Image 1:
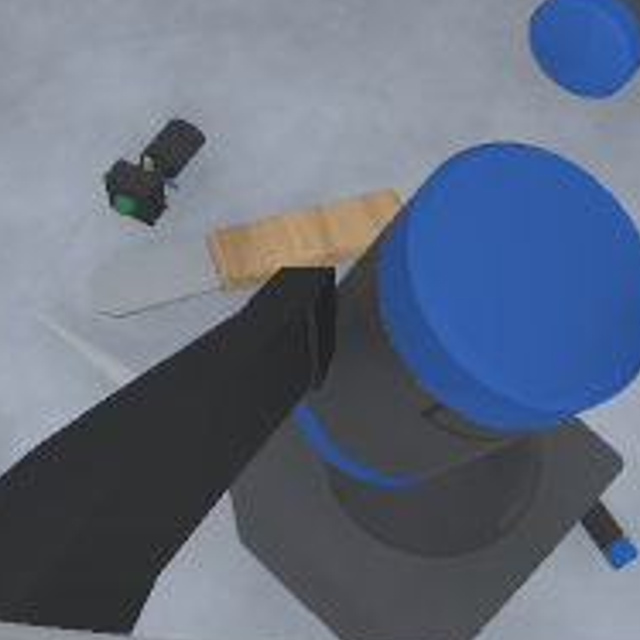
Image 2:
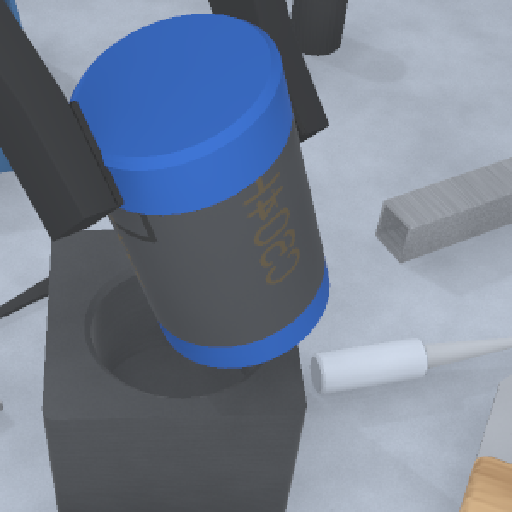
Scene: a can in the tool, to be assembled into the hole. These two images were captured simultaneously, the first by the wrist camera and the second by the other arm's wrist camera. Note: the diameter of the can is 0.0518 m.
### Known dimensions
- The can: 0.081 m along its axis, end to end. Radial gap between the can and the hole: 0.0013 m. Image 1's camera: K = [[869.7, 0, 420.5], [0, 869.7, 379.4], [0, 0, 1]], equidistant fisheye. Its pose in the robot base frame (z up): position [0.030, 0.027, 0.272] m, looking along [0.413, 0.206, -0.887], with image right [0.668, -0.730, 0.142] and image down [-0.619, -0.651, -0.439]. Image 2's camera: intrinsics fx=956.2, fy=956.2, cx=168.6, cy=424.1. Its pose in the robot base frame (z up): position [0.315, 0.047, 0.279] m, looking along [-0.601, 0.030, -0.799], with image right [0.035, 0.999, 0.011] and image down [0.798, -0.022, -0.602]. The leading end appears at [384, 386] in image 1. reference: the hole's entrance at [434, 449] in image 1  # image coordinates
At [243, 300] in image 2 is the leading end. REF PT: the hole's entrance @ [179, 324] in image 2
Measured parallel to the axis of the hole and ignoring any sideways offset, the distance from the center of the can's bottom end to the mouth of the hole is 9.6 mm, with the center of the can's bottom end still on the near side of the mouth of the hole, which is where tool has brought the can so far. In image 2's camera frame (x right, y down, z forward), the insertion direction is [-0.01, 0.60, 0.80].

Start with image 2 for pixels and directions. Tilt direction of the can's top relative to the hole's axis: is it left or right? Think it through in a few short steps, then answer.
Leading end at [243, 300]
50 mm back along its center line: [202, 178]
If it were straight, that would be at [258, 162]
The difference has a component of 54.9 px left
At about 3.91 px/mm, that's 54.9 / 3.91 = 14.0 mm
Its top leans asin(14.0 / 50) = 16° that way, so its leading end points right
So: left
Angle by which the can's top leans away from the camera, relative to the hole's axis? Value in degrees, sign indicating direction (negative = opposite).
-6
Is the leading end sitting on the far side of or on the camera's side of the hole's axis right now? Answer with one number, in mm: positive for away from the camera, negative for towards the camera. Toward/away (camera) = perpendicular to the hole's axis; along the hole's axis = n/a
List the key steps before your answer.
Image 2: leading end at [243, 300], hole at [179, 324]
Image 1: leading end at [384, 386], hole at [434, 449]
Let g be the gap along the axis, d the offset away from image 2's camera, and s the offset to the right in image 2
s ≈ 18.9 mm
In image 2 it looks 7.7 mm out along the axis: 0.68 g + 0.73 d - 0.03 s = 7.7
In image 1 it looks 9.8 mm out along the axis: 0.4 g - 0.82 d + 0.42 s = 9.8
Solving: g = 9.6 mm, d = 2.4 mm
So: 2.4
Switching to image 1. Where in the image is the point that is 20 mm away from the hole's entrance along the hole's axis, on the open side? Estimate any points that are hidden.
[447, 418]
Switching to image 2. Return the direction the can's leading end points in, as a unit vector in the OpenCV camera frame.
[0.28, 0.52, 0.81]
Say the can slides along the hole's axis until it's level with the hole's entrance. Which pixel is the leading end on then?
[241, 322]
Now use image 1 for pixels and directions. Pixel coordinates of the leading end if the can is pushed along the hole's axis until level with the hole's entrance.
[380, 402]
